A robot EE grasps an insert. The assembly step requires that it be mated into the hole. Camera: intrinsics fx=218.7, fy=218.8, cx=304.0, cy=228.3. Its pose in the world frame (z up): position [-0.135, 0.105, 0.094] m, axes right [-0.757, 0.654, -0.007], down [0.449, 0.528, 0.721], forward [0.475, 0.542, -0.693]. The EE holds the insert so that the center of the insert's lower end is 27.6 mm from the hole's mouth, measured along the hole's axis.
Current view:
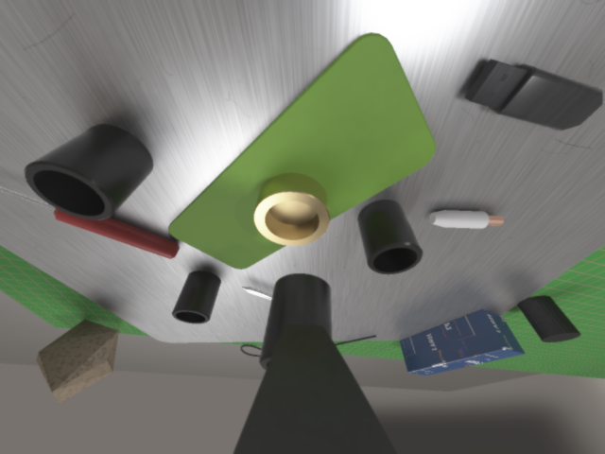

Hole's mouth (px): (292, 222)
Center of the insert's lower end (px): (302, 290)
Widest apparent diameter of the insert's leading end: 57 px
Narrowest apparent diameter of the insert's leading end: 32 px
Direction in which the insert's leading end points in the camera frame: [0.07, -0.67, 0.74]
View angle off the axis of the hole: 45 deg
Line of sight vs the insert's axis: 58 deg
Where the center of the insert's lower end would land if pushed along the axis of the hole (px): (303, 244)
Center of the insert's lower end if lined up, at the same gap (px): (288, 270)
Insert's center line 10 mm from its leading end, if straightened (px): (302, 312)

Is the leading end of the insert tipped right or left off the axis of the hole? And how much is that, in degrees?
Right, 4 deg

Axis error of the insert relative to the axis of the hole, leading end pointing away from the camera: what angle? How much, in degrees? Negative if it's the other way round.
4

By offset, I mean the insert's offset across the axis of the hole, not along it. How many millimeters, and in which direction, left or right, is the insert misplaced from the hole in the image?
6.3 mm, right

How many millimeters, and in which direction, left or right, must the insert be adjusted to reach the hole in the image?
6.3 mm, left

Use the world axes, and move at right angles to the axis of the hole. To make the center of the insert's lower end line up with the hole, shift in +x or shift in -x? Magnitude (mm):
-x, 6.8 mm

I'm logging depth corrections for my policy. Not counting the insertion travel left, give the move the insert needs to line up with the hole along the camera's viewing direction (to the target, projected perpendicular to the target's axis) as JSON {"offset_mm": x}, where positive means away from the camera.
{"offset_mm": -16.5}

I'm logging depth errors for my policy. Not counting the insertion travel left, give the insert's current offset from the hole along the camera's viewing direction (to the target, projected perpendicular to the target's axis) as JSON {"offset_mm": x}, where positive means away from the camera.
{"offset_mm": 16.5}

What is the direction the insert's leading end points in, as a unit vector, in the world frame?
[0.00, 0.10, -1.00]
